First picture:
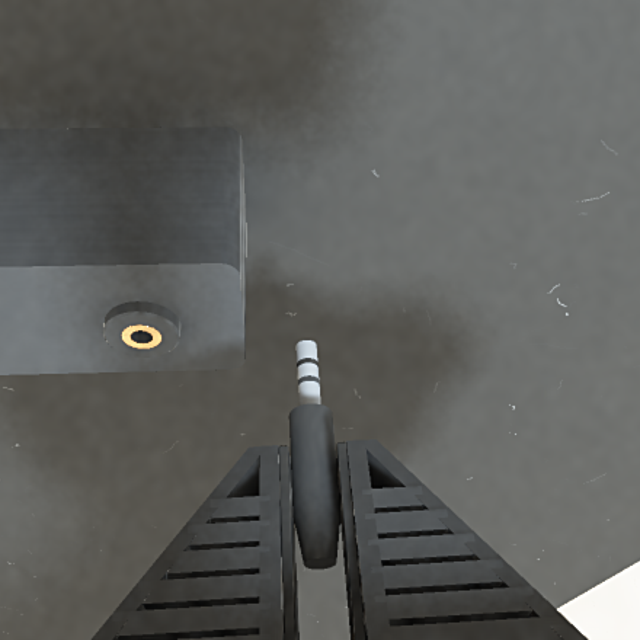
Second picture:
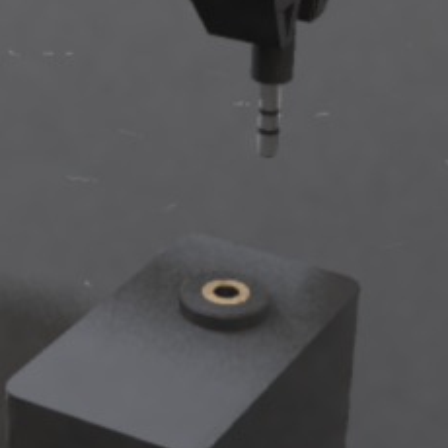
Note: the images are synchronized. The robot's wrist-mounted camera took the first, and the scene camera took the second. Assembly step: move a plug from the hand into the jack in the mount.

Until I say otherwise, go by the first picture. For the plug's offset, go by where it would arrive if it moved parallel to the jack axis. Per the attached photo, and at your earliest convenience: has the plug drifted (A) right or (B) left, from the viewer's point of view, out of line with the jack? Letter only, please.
A
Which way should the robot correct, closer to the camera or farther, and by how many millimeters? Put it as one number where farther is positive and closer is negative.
+11.2 mm
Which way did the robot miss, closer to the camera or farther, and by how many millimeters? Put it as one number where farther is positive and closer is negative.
-11.2 mm
